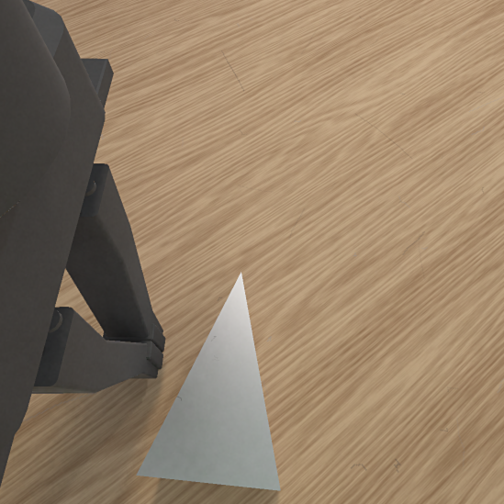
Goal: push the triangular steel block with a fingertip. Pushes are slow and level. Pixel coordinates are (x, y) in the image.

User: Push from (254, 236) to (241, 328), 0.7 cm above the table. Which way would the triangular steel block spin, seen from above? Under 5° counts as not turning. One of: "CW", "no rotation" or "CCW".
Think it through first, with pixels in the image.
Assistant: In the image, it goes mostly down.
The center of mass is at (225, 407). Projected to the push's height, it's at (228, 411).
The push's line passes through the center of mass.
Pushing down, through the center of mass, slides it with almost no turn.
Answer: no rotation
